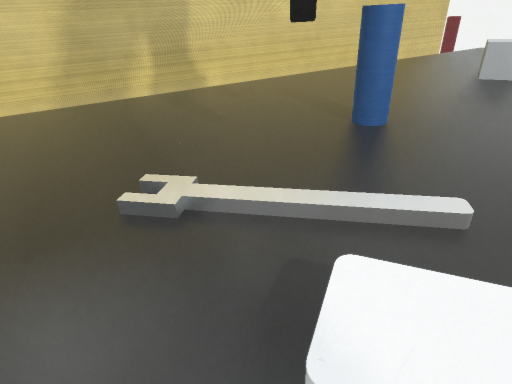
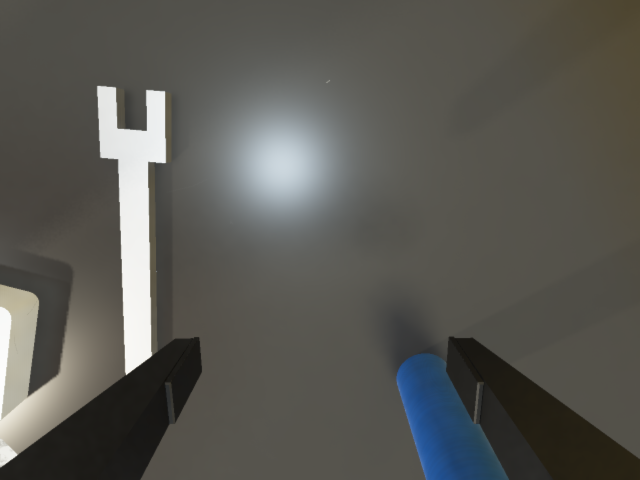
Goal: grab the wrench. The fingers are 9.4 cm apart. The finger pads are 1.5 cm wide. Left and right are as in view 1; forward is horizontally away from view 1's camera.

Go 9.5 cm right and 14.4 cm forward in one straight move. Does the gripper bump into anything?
Yes
